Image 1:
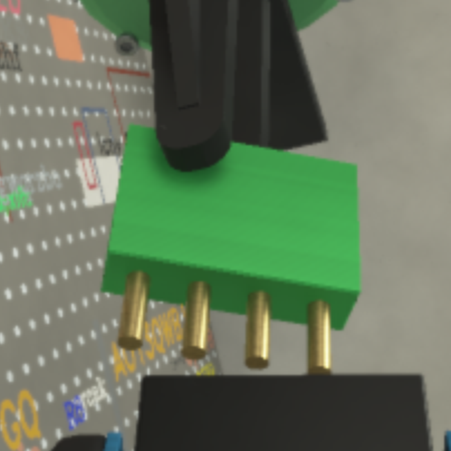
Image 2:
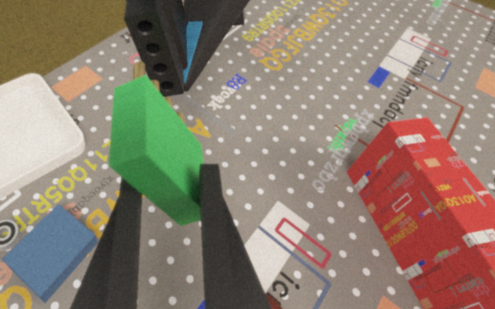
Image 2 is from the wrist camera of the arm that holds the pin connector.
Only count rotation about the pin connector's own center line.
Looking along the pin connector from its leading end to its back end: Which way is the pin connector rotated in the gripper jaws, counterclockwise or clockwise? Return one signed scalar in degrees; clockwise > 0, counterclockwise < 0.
+28
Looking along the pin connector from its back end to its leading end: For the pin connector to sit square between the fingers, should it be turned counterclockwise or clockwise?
clockwise
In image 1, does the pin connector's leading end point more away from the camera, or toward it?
toward
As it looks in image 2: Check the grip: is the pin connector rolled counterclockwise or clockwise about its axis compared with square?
counterclockwise
